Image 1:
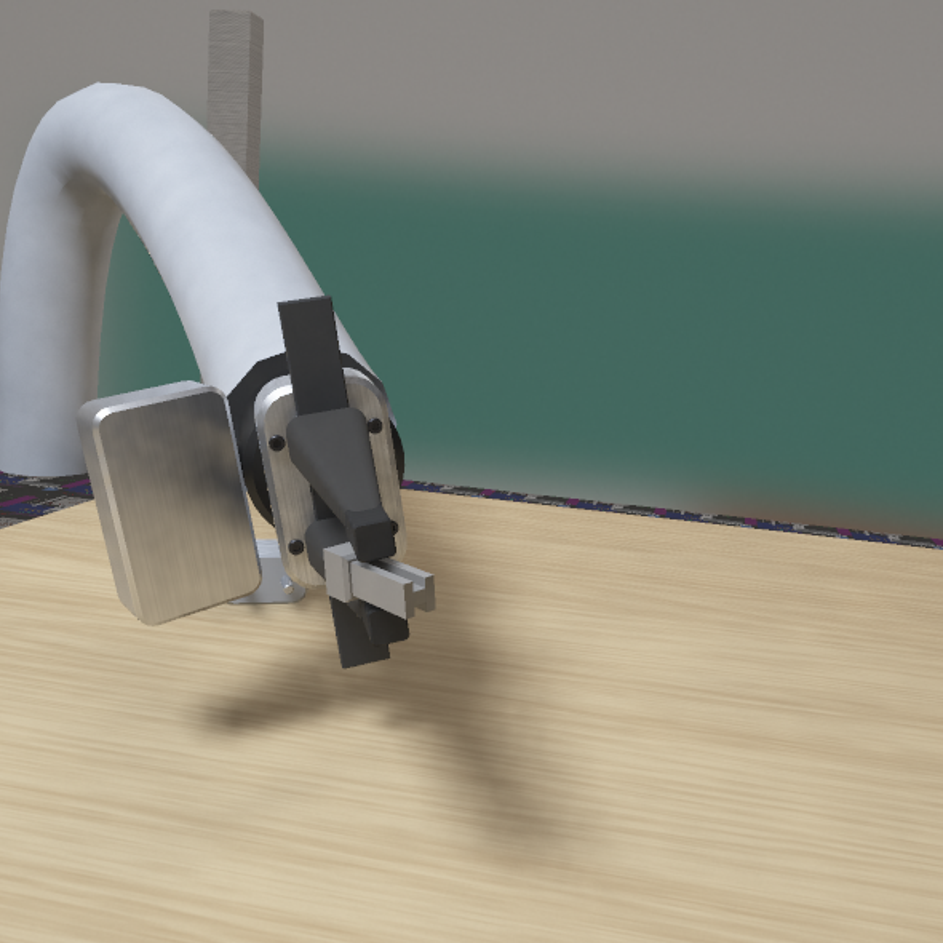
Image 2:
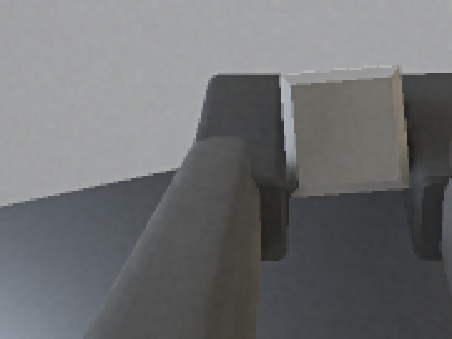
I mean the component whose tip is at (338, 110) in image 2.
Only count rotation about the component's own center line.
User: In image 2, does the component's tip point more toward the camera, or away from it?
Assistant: away

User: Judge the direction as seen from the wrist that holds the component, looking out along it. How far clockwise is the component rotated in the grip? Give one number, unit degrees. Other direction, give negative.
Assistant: -4.4

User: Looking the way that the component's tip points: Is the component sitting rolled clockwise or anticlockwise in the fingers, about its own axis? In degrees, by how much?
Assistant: anticlockwise, 4.4°

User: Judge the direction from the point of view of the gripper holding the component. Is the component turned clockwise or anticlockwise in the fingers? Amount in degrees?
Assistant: anticlockwise, 4.4°
